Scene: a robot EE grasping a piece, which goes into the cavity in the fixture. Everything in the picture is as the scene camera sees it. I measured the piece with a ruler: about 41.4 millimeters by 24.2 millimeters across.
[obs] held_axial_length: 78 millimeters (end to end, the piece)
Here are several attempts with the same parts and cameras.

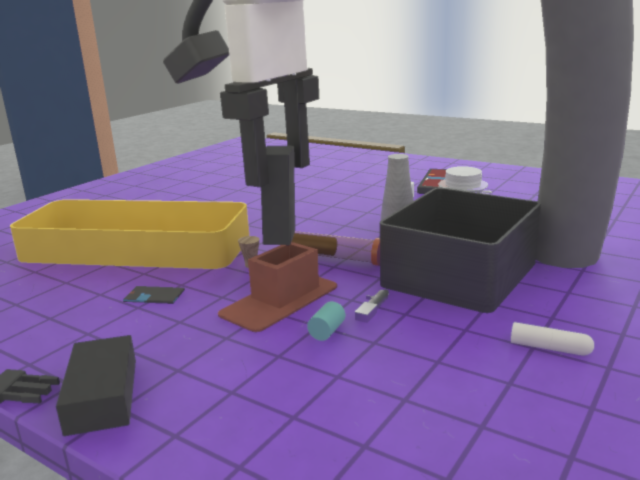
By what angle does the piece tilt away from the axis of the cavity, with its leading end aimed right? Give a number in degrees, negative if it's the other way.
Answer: -3
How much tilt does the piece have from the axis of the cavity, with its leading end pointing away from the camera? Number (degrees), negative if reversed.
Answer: -2
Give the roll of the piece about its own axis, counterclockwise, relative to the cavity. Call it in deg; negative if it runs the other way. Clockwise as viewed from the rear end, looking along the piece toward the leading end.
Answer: 36
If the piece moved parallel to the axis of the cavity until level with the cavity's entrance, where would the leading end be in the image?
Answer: (280, 253)

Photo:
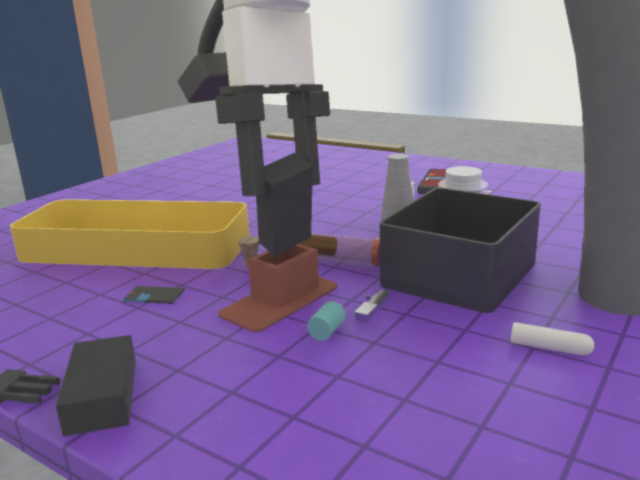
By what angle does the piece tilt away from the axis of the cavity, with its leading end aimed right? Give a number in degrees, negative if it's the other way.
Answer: -2
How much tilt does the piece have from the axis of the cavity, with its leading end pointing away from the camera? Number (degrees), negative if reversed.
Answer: 22
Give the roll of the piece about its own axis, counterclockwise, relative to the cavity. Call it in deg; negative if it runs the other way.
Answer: -10
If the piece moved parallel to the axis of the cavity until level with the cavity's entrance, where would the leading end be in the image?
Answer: (286, 254)

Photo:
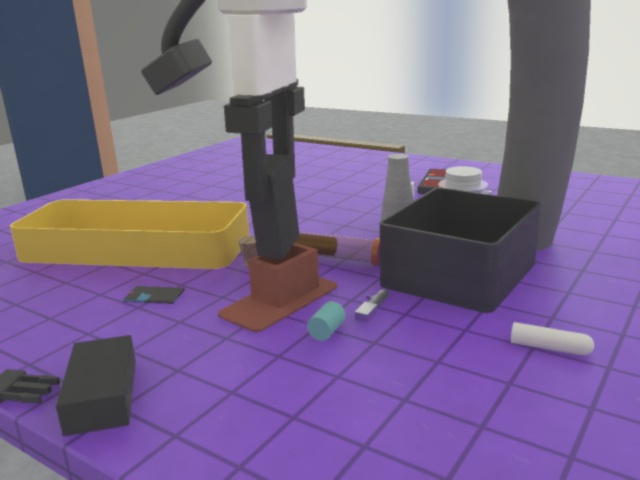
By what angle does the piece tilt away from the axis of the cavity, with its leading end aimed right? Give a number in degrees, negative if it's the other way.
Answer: 3
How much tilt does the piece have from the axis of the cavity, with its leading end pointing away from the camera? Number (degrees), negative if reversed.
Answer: 8
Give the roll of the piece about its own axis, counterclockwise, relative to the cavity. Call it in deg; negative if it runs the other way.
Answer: 21
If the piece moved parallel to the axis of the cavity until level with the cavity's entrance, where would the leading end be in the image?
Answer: (279, 255)

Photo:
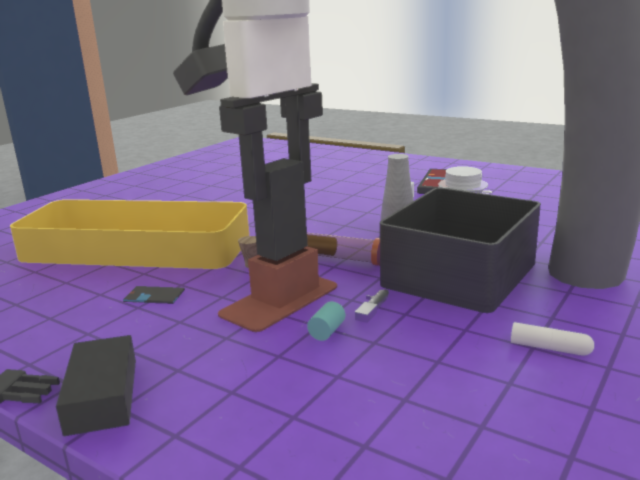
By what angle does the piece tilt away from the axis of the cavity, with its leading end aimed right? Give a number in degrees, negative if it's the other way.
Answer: 0
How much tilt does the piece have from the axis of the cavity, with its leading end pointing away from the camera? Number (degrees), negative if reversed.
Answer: 0
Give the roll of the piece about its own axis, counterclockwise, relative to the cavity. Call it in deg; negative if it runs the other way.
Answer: 0
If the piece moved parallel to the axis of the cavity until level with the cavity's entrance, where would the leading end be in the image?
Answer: (283, 254)

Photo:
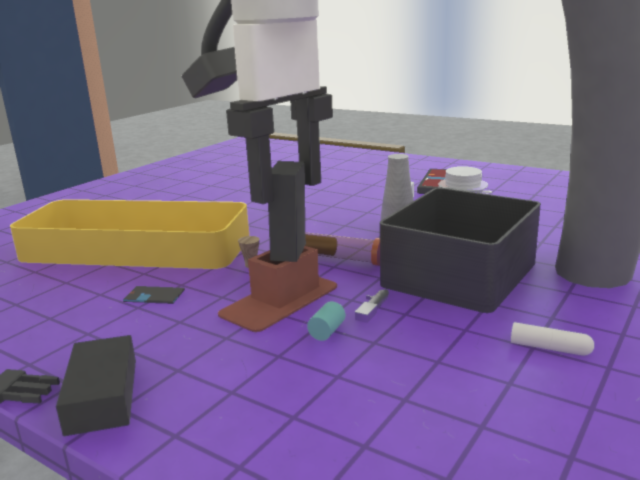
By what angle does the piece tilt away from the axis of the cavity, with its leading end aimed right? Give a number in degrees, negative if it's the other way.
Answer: -2
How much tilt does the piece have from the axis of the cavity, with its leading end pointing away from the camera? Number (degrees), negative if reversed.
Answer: 1
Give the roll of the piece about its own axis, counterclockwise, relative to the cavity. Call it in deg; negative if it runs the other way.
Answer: 31
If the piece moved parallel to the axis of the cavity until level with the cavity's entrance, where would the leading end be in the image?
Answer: (288, 252)

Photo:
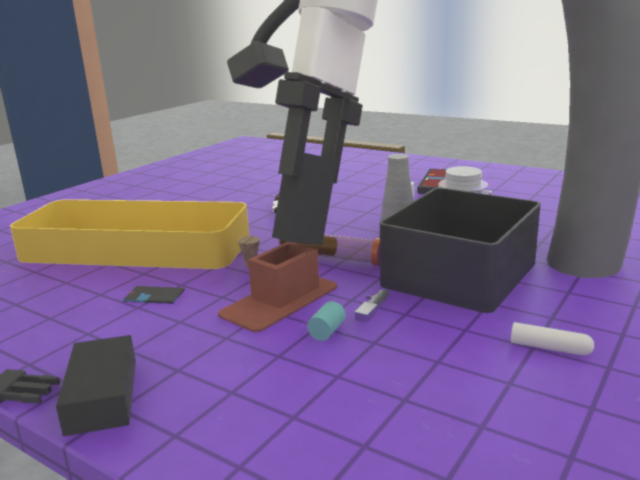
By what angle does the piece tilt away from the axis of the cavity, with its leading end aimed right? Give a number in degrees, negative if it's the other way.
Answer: -13
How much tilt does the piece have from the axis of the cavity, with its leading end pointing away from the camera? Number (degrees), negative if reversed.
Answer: -15
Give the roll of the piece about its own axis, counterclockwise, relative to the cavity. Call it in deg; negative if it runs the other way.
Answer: -10
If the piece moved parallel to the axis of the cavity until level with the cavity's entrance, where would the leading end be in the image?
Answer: (297, 249)

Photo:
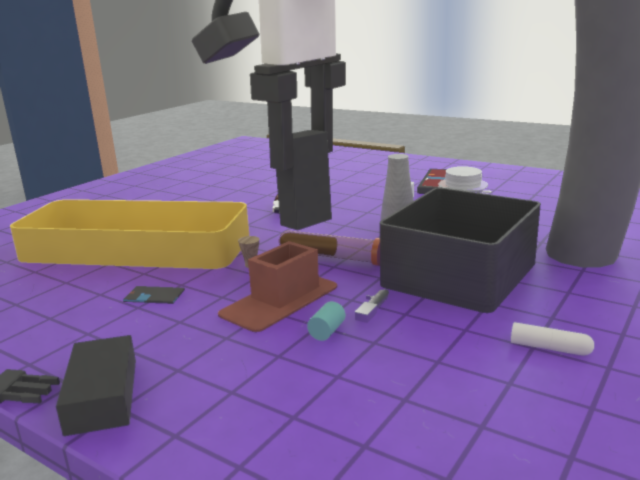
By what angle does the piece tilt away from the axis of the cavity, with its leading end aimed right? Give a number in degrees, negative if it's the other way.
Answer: 1
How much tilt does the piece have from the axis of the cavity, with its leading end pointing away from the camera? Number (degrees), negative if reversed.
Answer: -3
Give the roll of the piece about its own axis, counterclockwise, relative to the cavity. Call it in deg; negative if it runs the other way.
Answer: -7
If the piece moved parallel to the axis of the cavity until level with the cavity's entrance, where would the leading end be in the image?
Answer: (307, 250)

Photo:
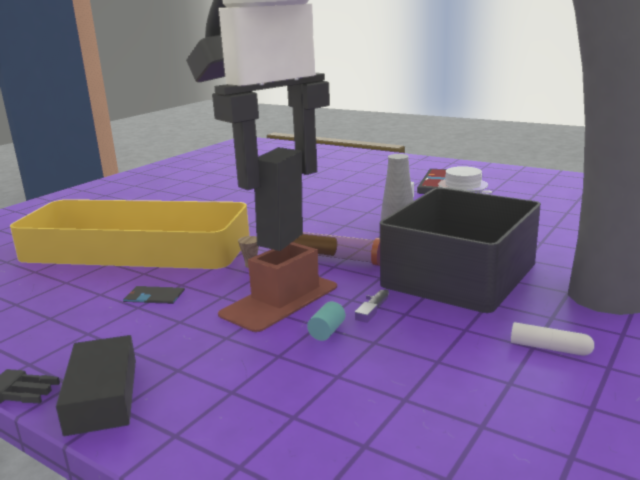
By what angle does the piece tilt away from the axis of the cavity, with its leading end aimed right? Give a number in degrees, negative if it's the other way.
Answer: -2
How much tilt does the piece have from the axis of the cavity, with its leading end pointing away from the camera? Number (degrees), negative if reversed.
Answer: 3
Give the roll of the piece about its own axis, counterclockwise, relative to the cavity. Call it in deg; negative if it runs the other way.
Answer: 13
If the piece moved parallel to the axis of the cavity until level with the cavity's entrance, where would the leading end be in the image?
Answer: (281, 253)
